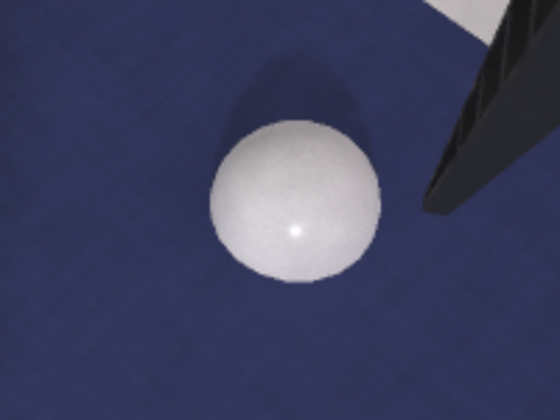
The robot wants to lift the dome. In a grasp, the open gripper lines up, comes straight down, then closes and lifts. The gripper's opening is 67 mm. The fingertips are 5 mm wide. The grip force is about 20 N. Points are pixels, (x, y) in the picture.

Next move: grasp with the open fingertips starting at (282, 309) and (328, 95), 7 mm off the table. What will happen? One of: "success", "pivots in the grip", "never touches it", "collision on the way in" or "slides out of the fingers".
success
